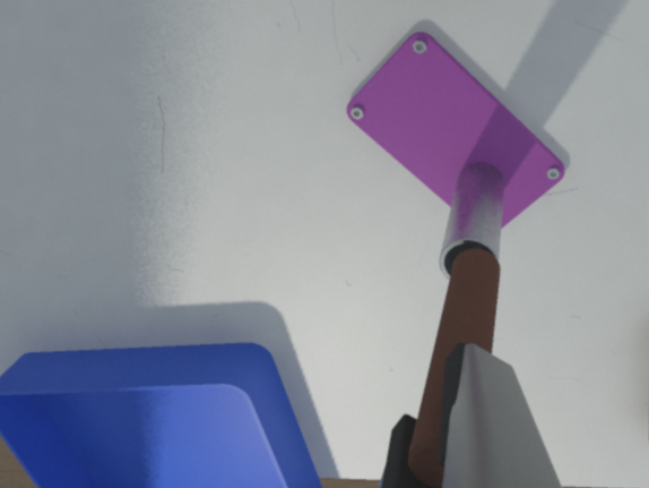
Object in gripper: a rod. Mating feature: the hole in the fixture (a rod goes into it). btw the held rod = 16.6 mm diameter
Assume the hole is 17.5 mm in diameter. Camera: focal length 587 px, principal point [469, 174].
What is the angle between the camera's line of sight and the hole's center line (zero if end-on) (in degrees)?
36

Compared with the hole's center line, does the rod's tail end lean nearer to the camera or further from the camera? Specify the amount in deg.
1 degree nearer

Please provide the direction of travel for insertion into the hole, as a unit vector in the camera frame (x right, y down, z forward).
[0.09, -0.45, 0.89]

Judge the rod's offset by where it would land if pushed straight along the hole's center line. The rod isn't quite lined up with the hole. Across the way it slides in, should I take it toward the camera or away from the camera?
away

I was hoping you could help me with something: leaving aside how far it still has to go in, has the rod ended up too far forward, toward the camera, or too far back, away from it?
forward

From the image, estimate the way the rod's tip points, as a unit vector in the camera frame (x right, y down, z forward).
[0.11, -0.43, 0.89]

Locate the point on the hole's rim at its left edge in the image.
[444, 260]

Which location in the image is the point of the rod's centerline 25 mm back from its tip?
[469, 313]

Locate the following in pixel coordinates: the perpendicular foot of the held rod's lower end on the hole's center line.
[467, 268]

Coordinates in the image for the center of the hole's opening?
[468, 264]

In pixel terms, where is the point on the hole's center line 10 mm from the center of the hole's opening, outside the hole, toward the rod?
[465, 281]

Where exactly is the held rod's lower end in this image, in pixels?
[476, 267]

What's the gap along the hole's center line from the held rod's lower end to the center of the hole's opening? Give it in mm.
2.5 mm

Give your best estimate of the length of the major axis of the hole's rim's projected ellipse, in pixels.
50

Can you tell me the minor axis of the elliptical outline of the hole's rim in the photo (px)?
40

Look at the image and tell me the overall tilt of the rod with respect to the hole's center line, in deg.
2
